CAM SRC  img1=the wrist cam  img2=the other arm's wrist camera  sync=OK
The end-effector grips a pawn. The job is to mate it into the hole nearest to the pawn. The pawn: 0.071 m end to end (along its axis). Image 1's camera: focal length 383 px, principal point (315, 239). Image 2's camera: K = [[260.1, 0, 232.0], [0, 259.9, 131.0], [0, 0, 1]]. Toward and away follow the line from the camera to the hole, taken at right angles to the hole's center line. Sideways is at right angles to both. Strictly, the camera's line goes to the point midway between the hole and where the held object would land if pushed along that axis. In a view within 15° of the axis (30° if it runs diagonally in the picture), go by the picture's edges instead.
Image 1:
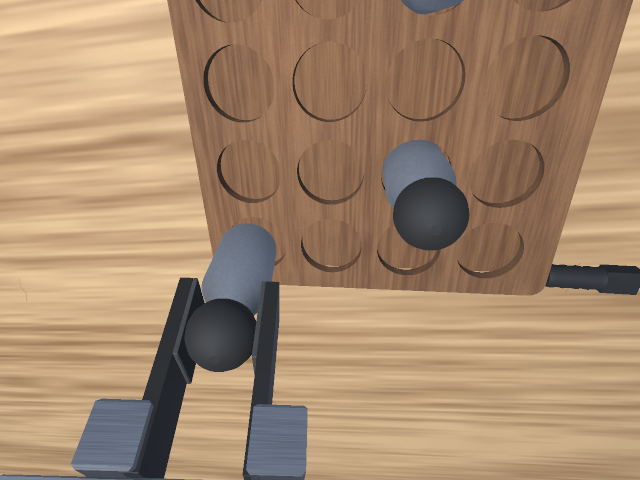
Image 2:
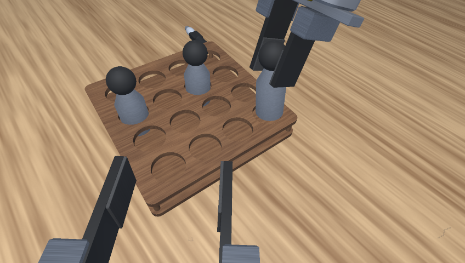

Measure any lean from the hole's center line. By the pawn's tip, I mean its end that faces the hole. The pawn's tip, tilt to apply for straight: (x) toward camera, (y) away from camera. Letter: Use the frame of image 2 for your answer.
y

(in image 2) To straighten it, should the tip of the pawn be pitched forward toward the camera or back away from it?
The tip should be pitched back away from the camera.

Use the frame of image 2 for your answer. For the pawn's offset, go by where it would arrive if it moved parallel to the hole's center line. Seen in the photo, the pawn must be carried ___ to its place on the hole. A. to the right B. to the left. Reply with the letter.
B

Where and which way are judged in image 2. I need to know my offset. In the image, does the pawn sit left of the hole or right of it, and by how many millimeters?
Right of it, 1.9 mm

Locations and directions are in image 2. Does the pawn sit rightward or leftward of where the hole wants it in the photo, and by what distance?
Rightward, 1.9 mm

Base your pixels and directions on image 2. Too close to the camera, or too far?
Too close.

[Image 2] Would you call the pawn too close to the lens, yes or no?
Yes

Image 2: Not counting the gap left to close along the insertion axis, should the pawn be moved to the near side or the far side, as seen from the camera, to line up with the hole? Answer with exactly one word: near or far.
far

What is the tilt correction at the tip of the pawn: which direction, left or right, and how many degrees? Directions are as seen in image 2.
Left, 6°

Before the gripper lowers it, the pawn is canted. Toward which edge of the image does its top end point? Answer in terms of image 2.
Left

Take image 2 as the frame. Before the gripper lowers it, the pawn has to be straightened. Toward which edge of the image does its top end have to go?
Right
